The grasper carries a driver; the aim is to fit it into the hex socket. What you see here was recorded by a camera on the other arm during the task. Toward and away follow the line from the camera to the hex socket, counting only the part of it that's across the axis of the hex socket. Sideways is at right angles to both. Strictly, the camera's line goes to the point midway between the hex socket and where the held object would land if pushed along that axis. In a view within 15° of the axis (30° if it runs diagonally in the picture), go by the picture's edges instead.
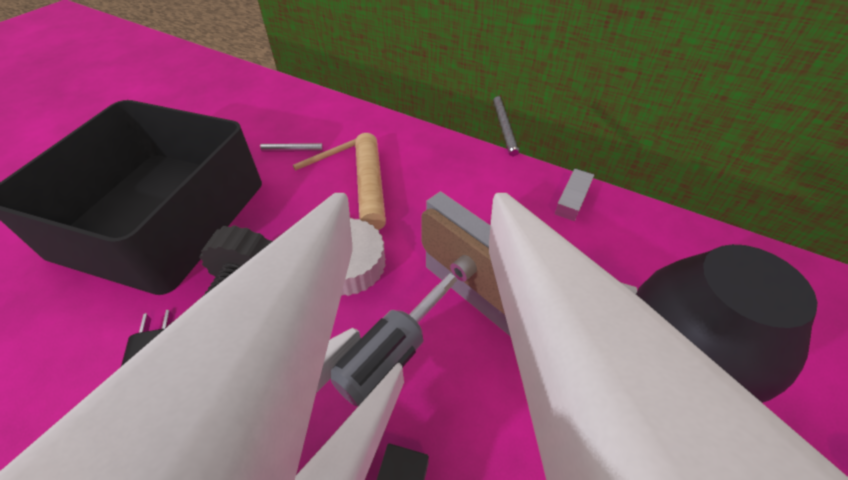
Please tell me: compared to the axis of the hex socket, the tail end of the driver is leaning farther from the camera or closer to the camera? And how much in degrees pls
2° closer

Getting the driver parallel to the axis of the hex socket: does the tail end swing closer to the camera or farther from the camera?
farther

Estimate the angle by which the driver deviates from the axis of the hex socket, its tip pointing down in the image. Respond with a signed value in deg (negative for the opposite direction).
-6

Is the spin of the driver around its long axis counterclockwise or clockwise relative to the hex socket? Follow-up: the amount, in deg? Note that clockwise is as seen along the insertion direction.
Hard to tell from this view: somewhere between 33° clockwise and 7° counterclockwise. I'd look again from closer, or from another side.
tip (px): x=452, y=277
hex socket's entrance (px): x=458, y=272
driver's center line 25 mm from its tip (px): x=423, y=308
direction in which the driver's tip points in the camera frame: [0.63, -0.60, 0.49]
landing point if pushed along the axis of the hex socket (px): x=458, y=272
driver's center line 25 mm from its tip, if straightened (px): x=419, y=304
